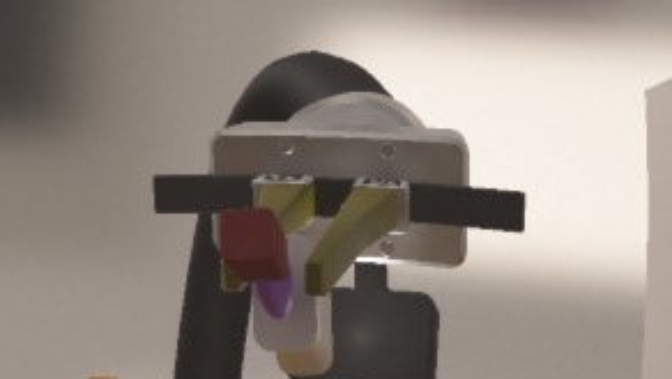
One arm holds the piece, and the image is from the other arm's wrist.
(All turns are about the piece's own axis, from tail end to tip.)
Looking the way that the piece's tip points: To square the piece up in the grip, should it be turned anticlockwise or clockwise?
Anticlockwise
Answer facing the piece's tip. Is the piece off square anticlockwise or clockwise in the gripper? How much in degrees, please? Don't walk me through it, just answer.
6° anticlockwise
